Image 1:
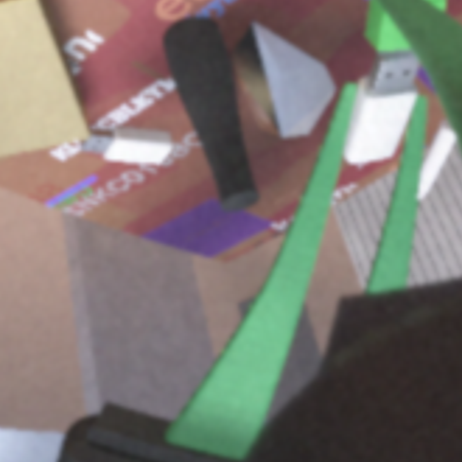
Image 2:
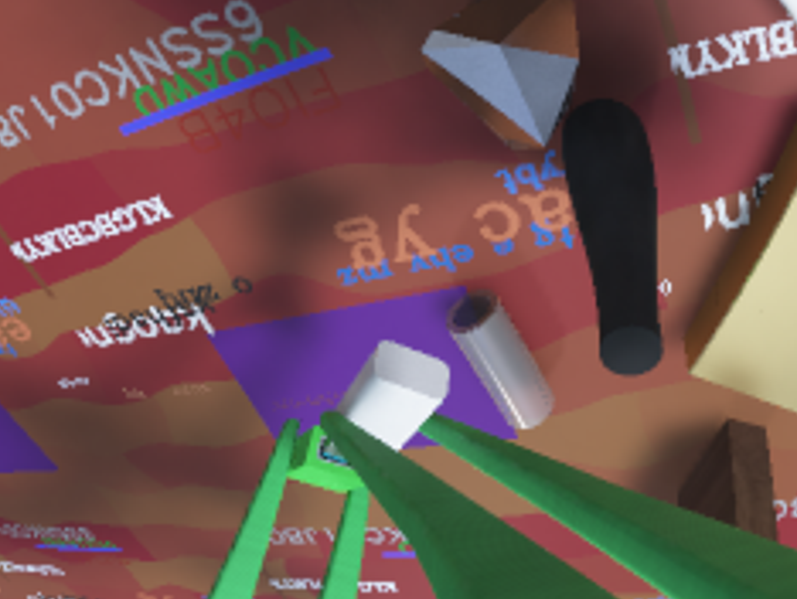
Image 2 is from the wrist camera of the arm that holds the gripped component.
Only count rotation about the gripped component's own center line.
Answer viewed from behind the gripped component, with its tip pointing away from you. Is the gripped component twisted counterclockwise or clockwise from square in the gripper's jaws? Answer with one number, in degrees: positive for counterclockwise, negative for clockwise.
-24

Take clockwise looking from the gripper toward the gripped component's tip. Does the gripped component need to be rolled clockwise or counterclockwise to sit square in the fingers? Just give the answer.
counterclockwise

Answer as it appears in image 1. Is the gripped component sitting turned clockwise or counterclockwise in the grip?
counterclockwise

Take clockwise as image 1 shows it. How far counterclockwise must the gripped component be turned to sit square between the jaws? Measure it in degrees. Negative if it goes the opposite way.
-24
